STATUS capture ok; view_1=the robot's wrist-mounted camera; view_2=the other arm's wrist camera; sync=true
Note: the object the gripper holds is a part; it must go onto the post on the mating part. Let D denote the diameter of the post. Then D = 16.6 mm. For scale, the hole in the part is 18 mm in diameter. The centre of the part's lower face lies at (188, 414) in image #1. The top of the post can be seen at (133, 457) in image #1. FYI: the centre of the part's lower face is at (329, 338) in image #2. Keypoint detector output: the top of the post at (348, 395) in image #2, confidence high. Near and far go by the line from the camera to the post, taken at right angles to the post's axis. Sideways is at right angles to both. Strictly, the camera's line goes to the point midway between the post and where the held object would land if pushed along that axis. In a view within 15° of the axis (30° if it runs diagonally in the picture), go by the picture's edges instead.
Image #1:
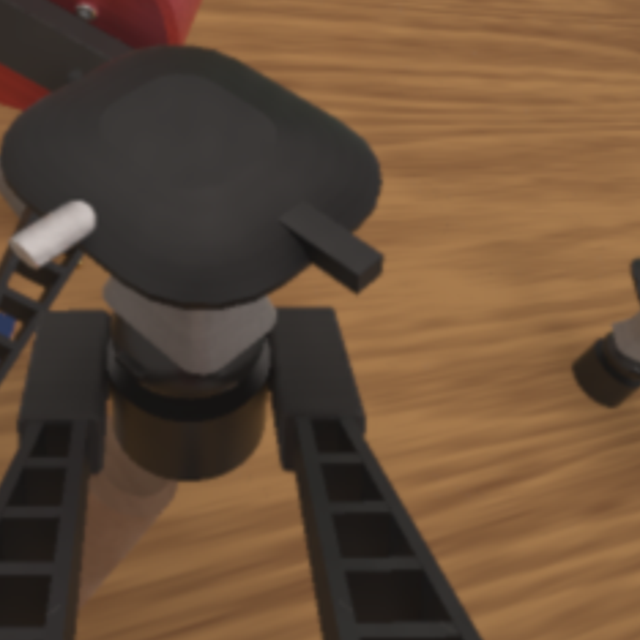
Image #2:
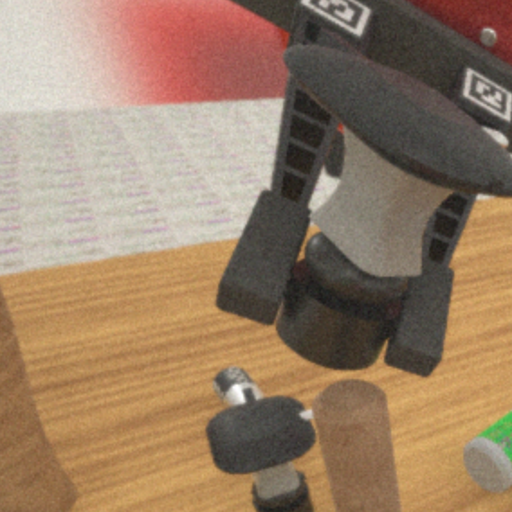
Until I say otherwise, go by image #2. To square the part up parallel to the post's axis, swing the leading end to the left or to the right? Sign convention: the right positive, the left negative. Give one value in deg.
25
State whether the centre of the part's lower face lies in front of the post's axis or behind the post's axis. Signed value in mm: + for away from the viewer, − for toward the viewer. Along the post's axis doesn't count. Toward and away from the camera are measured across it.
1.7
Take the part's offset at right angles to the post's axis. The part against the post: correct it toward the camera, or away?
toward the camera
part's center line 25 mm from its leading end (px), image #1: (188, 295)
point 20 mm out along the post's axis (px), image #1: (192, 381)
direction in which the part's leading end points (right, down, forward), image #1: [0.02, 0.79, 0.61]
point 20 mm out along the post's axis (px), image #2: (334, 318)
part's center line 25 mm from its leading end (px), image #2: (369, 238)
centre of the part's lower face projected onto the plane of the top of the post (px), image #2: (339, 392)
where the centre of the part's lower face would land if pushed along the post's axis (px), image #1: (146, 468)
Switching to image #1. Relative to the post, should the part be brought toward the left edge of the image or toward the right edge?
It should be brought toward the left edge.
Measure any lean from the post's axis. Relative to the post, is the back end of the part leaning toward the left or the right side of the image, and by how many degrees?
Toward the left side, 22 degrees
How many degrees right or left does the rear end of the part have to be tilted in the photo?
22° right.
